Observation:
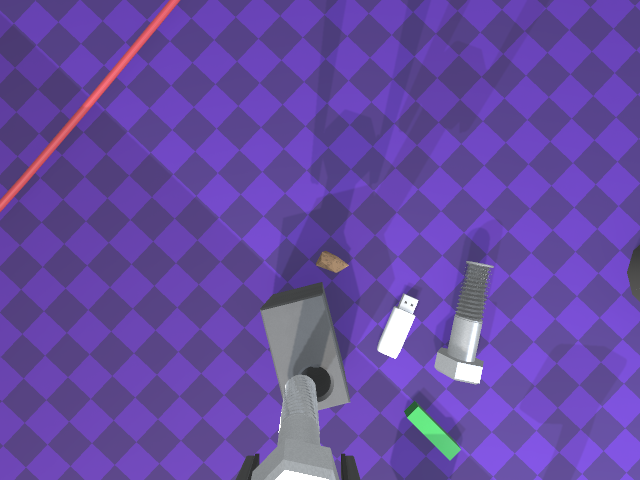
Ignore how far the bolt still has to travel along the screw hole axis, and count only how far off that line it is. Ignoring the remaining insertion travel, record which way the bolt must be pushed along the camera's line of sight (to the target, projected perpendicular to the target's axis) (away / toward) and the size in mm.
Toward, 2.2 mm
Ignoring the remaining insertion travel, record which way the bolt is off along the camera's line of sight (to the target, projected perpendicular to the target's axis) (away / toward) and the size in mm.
Away, 2.2 mm
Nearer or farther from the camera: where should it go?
nearer
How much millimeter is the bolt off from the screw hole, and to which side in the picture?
8.7 mm to the left
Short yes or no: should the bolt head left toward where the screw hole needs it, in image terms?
No
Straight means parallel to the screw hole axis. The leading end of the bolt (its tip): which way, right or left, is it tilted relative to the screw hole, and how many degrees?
Left, 3°
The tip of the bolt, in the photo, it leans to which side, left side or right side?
left
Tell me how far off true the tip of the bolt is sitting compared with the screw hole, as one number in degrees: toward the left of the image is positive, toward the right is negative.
3°
